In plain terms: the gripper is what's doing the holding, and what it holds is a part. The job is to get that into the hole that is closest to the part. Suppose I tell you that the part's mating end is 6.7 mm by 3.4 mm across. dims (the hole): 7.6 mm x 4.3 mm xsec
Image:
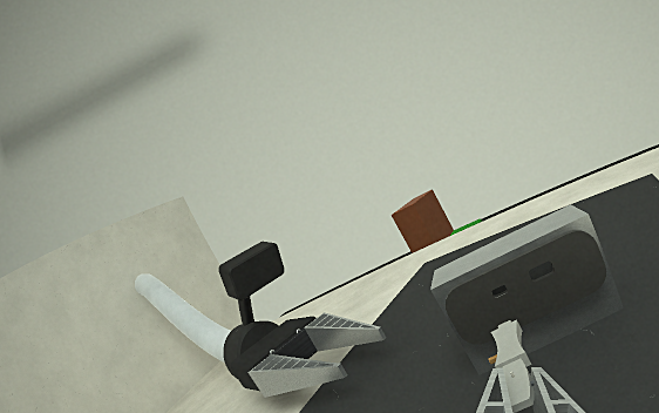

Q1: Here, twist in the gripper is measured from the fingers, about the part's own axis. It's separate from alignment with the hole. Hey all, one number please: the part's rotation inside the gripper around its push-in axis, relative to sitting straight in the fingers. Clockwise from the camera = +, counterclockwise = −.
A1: -28°
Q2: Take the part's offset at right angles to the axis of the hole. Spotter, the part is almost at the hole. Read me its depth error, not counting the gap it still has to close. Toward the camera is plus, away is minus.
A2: -7.1 mm
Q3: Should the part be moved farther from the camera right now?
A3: No
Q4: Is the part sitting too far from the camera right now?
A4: Yes
